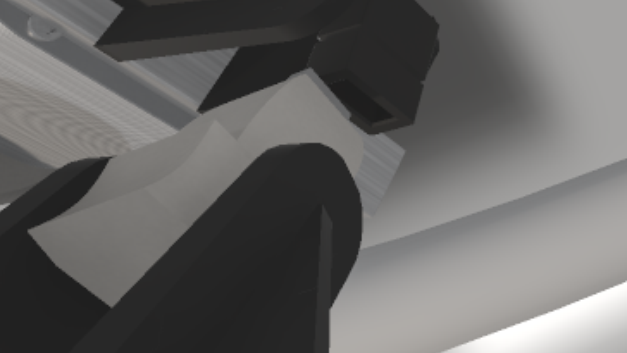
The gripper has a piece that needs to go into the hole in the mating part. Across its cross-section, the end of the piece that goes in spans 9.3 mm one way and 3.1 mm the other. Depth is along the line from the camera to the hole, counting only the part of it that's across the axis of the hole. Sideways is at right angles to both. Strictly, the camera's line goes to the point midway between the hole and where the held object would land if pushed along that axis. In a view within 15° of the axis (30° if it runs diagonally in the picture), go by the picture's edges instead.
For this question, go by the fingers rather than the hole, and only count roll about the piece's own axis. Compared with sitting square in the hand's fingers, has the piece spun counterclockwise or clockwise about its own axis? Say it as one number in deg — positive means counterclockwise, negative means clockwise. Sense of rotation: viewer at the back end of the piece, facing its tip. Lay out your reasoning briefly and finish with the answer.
Across its tip, its midline runs from [303, 71] to [342, 116]
Square in the fingers, that would run from [311, 69] to [334, 118]
So it's rolled about 17° counterclockwise
Final answer: +17
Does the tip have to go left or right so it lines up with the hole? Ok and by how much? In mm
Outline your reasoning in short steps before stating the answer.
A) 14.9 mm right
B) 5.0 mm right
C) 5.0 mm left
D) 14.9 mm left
Tip at [323, 94], hole at [359, 104]
Gap along the axis ≈ 1.6 mm
Pushed straight in, it lands at [326, 86]
Its miss has a component of 37.2 px left
Scale that way ≈ 7.42 px/mm
Offset = 37.2 / 7.42 = 5.0 mm
Final answer: B
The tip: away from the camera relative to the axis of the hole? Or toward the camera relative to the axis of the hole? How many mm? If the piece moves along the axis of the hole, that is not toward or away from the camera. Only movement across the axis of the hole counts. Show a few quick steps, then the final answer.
Tip at [323, 94], hole at [359, 104]
Gap along the axis ≈ 1.6 mm
Pushed straight in, it lands at [326, 86]
Its miss has a component of 8.3 px toward the camera
Scale that way ≈ 3.73 px/mm
Offset = 8.3 / 3.73 = 2.2 mm
Final answer: 2.2 mm toward
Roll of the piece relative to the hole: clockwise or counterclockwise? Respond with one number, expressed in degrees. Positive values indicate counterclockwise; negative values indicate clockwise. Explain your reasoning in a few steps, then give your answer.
Across its tip, its midline runs from [303, 71] to [342, 116]
Matched to the hole, that would run from [303, 70] to [341, 117]
So it's rolled about 2° counterclockwise
Final answer: +2
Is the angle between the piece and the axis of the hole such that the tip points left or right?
right
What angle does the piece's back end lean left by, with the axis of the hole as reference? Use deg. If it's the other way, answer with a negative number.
+12
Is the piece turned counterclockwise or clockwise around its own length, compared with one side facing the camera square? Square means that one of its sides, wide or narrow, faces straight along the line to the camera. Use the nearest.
clockwise
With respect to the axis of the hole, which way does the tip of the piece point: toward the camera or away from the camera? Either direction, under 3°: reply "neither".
away
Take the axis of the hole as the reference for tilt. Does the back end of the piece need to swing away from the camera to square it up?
Yes
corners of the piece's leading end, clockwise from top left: [294, 74], [311, 68], [350, 113], [334, 119]
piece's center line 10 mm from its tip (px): [291, 130]
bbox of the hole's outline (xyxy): [322, 81, 394, 125]
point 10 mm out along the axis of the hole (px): [343, 154]
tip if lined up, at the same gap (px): [356, 112]
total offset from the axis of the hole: 5.5 mm
